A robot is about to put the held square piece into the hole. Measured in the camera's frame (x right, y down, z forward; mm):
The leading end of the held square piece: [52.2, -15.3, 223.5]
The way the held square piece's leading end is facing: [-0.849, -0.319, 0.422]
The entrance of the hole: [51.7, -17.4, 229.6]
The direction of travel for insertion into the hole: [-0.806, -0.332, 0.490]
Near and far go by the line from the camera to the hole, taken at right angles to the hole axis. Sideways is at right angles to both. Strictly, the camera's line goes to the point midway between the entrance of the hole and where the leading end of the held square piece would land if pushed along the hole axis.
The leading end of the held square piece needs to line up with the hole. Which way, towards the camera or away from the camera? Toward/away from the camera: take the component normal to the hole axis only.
away

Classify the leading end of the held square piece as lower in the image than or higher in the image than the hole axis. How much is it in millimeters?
lower, 1.0 mm

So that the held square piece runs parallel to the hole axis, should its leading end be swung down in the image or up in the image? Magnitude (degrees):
up, 1°

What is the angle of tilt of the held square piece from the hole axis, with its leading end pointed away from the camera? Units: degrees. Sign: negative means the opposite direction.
-5
